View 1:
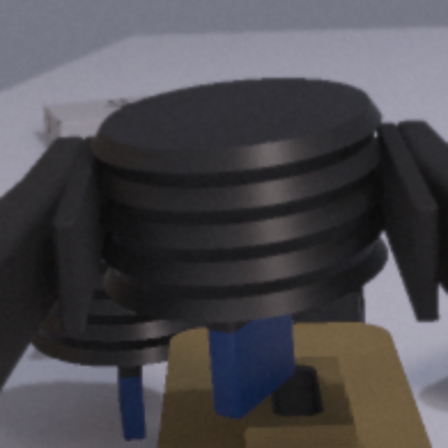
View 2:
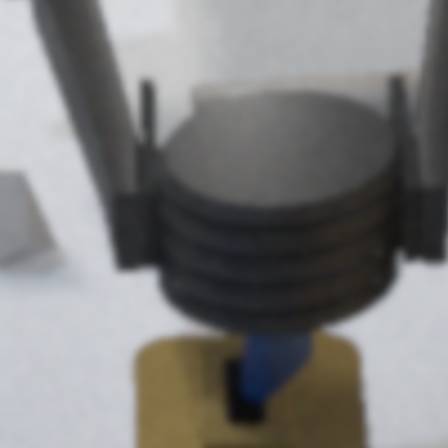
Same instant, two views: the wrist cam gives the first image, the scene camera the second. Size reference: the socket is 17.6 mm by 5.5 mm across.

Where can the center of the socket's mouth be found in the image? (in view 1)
(295, 389)

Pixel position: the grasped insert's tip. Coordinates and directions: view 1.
(256, 392)

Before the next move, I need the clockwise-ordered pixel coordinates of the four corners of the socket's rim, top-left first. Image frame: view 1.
(272, 367), (311, 365), (320, 413), (277, 415)

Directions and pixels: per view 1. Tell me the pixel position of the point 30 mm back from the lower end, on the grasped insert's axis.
(240, 175)

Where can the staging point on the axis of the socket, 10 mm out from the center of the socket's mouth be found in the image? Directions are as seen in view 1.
(292, 317)

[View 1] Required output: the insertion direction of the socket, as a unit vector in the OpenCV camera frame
[0.06, 0.98, 0.16]

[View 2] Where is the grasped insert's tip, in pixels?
(278, 376)

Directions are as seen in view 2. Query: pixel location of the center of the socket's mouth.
(244, 390)

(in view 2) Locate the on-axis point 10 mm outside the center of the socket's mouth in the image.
(243, 335)

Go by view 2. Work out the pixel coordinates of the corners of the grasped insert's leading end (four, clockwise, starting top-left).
(243, 396), (291, 350), (313, 357), (266, 403)

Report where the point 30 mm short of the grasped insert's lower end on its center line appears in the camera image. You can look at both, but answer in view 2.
(280, 198)

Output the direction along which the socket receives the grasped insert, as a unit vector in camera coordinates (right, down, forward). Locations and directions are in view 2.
[-0.02, 0.74, 0.67]

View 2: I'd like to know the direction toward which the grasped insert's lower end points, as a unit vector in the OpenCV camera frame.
[-0.03, 0.79, 0.61]

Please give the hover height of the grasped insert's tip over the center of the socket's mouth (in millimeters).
0.7 mm

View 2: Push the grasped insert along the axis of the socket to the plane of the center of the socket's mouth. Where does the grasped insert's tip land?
(278, 380)

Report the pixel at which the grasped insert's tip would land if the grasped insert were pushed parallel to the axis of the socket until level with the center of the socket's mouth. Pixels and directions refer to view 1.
(256, 397)

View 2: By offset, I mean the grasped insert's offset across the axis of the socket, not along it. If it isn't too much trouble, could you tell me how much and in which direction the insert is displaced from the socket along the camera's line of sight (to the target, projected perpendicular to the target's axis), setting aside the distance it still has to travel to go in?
2.6 mm away from the camera

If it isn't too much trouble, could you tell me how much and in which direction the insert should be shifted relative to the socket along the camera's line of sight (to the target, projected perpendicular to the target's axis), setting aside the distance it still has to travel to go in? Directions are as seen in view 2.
2.6 mm toward the camera

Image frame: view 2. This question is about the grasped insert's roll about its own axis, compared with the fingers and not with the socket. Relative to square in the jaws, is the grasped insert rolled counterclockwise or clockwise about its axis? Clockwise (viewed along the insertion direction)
Clockwise

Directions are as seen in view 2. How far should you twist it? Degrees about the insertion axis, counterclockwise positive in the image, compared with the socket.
+30.0

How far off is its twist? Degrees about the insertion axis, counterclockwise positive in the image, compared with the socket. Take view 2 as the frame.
-30.0

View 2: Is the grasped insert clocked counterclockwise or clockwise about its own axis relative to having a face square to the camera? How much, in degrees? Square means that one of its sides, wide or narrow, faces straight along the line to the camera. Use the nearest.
Clockwise, 27.6 deg

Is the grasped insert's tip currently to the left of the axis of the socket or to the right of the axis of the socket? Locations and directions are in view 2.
Right

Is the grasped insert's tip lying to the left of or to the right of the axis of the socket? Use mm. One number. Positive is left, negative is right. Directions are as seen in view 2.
-5.2

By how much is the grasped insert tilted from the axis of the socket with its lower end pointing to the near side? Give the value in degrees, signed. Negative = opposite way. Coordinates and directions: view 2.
+4.1

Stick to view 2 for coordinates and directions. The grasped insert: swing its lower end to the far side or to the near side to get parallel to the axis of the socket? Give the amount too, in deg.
Far side, 4.1 deg
